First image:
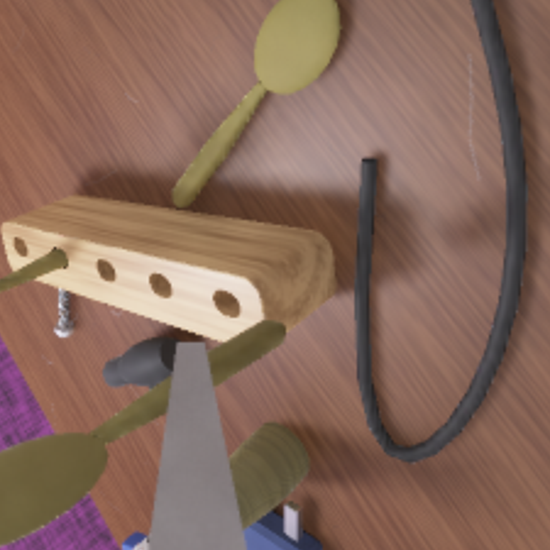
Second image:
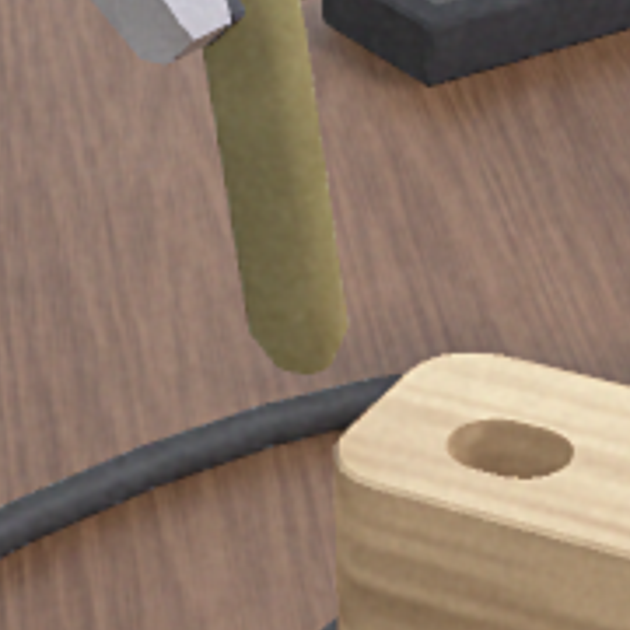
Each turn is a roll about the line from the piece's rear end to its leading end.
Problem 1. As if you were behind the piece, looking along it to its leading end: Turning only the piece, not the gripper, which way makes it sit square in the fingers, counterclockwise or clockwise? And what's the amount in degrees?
12 degrees clockwise
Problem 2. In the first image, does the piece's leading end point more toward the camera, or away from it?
Away
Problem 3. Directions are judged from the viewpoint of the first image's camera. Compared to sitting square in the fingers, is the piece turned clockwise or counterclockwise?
Counterclockwise
